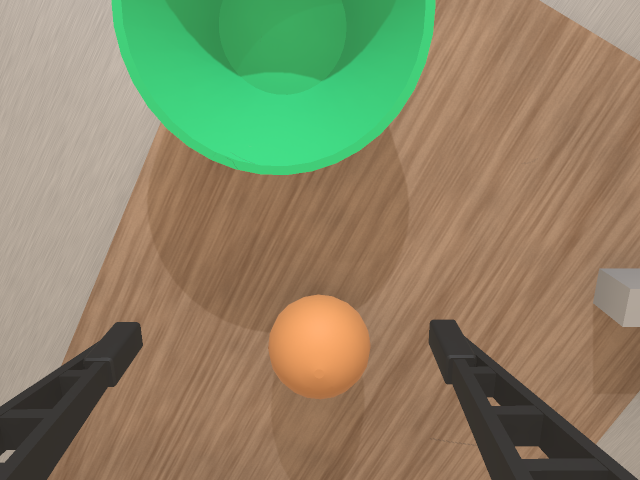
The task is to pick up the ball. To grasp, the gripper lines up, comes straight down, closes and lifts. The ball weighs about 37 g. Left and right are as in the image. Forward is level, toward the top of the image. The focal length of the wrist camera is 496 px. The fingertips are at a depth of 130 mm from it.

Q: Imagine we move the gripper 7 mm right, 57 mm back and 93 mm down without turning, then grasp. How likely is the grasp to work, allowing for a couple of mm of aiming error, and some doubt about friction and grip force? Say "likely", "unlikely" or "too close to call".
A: likely

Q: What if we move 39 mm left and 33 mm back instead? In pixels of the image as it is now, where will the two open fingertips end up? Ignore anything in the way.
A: [17, 438] and [283, 436]

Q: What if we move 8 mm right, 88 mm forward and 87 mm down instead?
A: [219, 14] and [418, 12]

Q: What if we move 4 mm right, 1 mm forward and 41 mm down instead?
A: [195, 274] and [415, 272]

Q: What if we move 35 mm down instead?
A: [178, 283] and [406, 281]
